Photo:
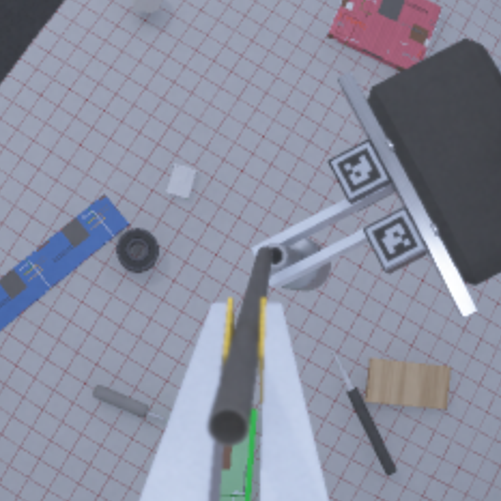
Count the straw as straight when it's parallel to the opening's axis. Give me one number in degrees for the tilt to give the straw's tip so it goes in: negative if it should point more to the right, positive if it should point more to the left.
-10°
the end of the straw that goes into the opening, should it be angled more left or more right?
right
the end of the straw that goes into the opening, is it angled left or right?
left
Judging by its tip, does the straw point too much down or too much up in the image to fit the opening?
up
